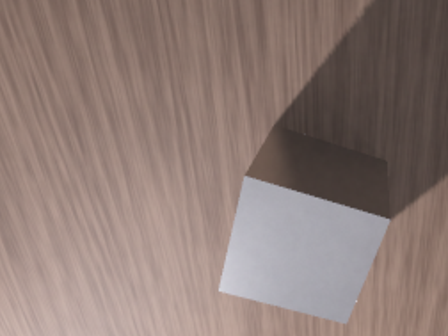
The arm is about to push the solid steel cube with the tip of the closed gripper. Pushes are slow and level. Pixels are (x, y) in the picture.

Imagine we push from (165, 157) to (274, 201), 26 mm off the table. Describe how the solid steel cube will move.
It slides along with almost no turn.
